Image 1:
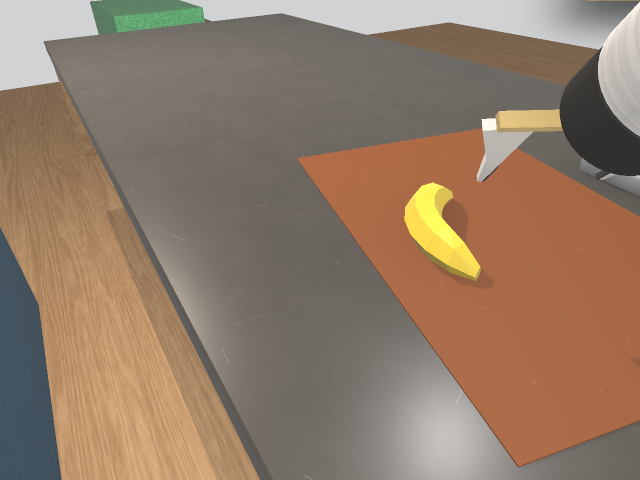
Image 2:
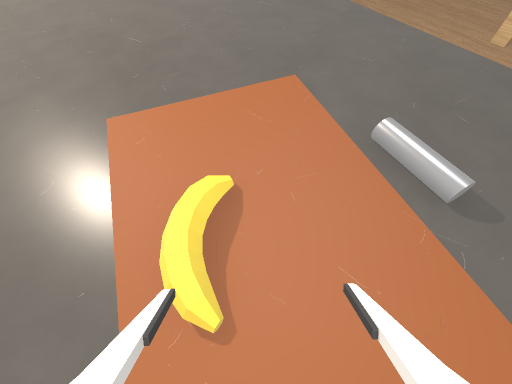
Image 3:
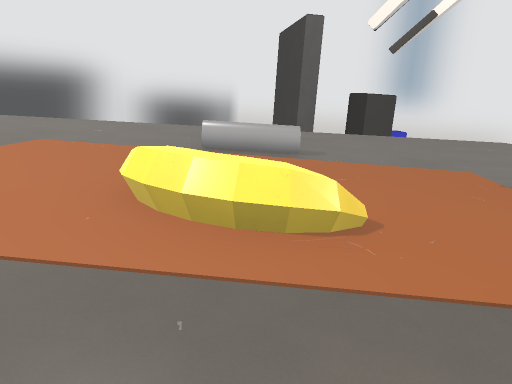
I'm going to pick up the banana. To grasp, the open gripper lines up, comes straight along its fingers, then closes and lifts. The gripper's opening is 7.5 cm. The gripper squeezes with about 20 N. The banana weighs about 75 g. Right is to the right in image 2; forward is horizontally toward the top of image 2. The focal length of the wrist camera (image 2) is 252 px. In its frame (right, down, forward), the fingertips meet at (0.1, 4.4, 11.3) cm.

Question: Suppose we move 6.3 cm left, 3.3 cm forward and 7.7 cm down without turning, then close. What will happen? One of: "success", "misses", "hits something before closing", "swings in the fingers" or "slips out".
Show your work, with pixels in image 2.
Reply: Open fingertips: (130, 272) and (227, 269)
Their height above the table: 0.9 cm
Way in: clear.
The fingers overlap it by 2.6 cm from their tips.
Width at the pads: 3.3 cm
Once gripped, the pads press on it about 20° from head-on.
Weight: about 75 g
Center of mass: (192, 236)
The pads can hold that.
Answer: success

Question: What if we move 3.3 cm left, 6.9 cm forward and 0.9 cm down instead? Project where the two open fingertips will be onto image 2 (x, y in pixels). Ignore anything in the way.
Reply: (148, 182) and (266, 178)

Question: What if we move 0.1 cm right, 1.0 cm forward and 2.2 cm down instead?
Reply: (192, 283) and (330, 279)
